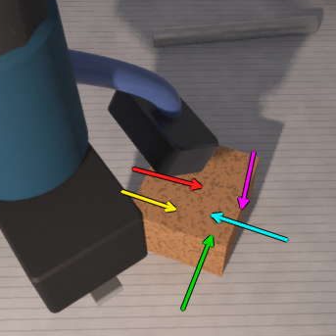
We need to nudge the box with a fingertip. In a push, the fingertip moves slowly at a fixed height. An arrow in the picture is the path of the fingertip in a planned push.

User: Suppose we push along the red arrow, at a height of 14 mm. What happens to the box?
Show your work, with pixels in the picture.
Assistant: The push goes from [133, 168] to [200, 186].
In the picture, it goes mostly right.
The center of mass is at [195, 202]. Projected to the push's height, it's at [194, 210].
The push's line passes above the center of mass.
Pushing right, above the center of mass, turns it clockwise.
Answer: It slides, and turns clockwise by about 30° (seen from above).
